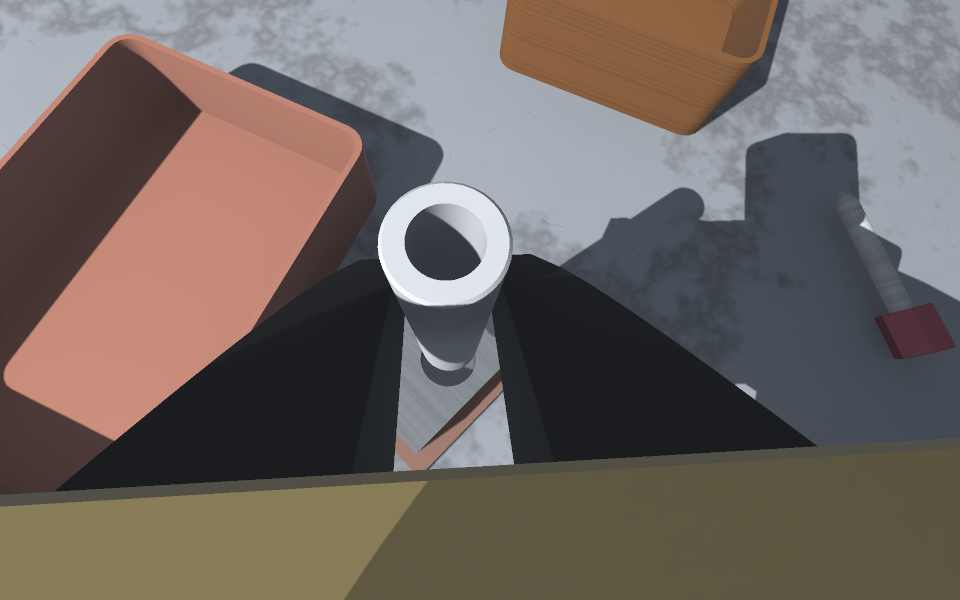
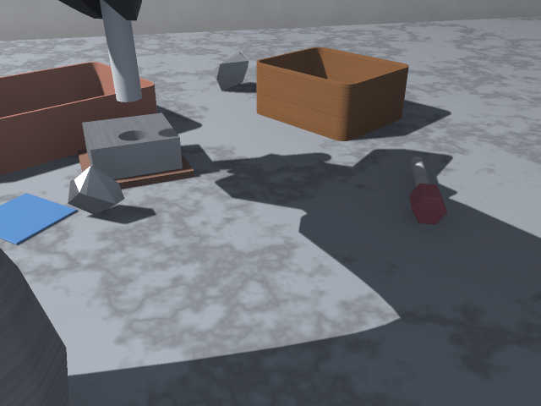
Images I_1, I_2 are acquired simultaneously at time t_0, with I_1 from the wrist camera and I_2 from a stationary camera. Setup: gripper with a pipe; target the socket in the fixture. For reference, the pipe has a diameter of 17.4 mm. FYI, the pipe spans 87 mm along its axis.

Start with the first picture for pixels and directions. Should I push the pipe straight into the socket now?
Yes. It's lined up and straight, so slide it straight in.
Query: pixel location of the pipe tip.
[449, 342]
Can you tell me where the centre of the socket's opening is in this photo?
[448, 358]
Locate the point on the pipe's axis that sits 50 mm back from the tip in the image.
[448, 306]
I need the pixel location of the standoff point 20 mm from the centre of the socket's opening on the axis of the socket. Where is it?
[448, 349]
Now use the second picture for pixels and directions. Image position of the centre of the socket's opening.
[133, 135]
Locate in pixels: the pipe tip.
[129, 97]
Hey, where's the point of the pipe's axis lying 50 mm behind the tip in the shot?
[117, 22]
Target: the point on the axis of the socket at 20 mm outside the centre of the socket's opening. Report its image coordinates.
[129, 108]
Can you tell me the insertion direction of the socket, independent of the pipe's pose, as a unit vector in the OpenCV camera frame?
[-0.01, 0.88, 0.48]
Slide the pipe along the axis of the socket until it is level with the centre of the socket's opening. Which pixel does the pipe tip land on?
[134, 135]
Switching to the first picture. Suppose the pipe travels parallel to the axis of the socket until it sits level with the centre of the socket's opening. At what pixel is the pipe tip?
[448, 355]
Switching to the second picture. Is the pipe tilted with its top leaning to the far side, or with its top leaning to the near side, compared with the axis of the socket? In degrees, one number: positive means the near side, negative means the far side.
1
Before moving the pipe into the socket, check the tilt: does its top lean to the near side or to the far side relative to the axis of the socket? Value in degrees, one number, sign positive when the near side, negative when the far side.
1
